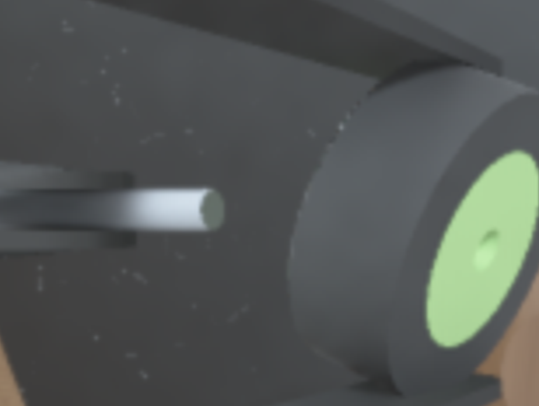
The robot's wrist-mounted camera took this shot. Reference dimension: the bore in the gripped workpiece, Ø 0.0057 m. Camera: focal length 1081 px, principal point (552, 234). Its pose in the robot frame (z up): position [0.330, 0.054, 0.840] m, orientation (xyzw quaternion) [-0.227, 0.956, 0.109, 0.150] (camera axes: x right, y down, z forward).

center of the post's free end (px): (212, 209)
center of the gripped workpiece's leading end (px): (390, 208)
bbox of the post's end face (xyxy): [200, 189, 224, 229]
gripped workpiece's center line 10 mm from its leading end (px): (455, 236)
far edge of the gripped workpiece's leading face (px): (461, 211)
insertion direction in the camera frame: [-0.95, -0.01, 0.30]
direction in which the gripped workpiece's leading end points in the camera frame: [-0.87, -0.37, 0.34]
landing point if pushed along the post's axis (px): (228, 208)
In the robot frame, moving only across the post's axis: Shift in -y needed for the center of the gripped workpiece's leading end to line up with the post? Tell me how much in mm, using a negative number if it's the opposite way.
+0.3
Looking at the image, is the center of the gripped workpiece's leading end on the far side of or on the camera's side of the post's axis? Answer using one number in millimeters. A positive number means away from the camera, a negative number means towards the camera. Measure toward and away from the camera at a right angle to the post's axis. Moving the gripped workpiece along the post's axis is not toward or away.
+3.5
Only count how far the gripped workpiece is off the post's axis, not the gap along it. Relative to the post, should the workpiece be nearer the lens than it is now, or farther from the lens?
Nearer
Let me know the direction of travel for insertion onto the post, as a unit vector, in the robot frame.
[0.89, 0.46, 0.04]
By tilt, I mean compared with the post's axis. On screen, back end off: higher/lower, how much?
Lower, 21°
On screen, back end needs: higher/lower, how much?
Higher, 21°
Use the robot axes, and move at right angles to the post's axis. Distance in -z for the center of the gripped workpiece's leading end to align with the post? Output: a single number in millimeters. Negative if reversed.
-3.5
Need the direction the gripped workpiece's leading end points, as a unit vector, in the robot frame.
[0.99, 0.12, -0.08]
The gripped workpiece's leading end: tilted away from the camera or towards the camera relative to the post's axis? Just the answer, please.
away
